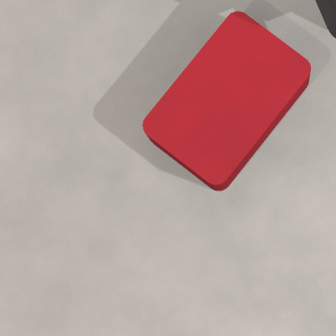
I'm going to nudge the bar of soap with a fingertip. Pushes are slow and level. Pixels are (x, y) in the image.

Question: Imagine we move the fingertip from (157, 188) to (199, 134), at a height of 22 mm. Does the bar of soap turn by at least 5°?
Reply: No
